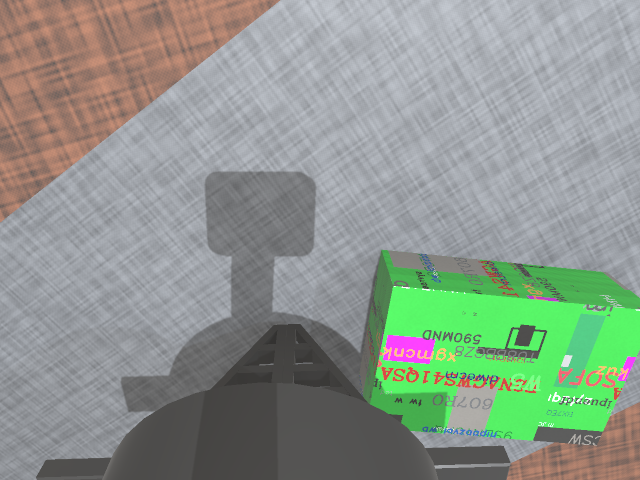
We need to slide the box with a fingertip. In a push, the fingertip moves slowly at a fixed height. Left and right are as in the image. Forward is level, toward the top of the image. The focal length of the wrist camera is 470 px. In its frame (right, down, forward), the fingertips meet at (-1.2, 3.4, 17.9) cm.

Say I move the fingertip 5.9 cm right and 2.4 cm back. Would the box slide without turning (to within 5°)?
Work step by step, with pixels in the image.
The push goes from (287, 329) to (436, 380).
In the image, it goes mostly right.
The center of mass is at (489, 347). Projected to the push's height, it's at (482, 336).
The push's line passes below the center of mass.
Pushing right, below the center of mass, turns it counterclockwise.
Answer: No.

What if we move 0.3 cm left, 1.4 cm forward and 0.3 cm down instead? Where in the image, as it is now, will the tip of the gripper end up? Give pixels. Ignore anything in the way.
(278, 292)

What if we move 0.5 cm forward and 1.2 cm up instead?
(285, 337)

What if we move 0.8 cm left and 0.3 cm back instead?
(266, 336)
